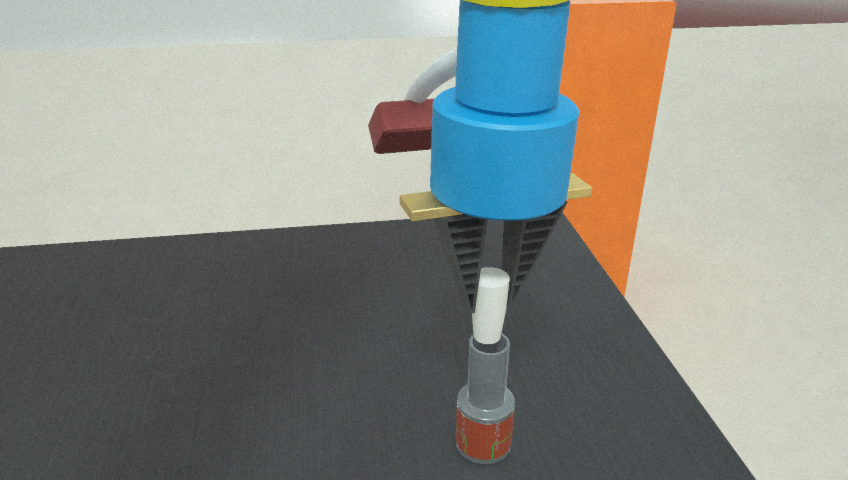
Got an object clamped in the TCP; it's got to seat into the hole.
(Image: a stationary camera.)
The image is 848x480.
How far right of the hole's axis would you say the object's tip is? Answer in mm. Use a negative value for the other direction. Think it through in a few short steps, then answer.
Tip at [487, 335], hole at [489, 342]
Gap along the axis ≈ 1.9 mm
Pushed straight in, it lands at [486, 338]
Its miss has a component of 3.0 px left
Scale that way ≈ 1.64 px/mm
Offset = 3.0 / 1.64 = 1.8 mm
=> -1.8
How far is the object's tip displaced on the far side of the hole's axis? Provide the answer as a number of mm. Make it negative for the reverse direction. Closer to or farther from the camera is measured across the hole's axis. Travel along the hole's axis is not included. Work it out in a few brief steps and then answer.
Tip at [487, 335], hole at [489, 342]
Gap along the axis ≈ 1.9 mm
Pushed straight in, it lands at [486, 338]
Its miss has a component of 3.7 px away from the camera
Scale that way ≈ 1.01 px/mm
Offset = 3.7 / 1.01 = 3.7 mm
=> 3.7
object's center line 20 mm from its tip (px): [488, 309]
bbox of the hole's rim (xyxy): [472, 331, 507, 353]
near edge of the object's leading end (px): [486, 344]
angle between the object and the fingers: 2 degrees
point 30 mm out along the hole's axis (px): [492, 301]
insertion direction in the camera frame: [0.00, 0.87, 0.49]
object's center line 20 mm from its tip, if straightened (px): [488, 309]
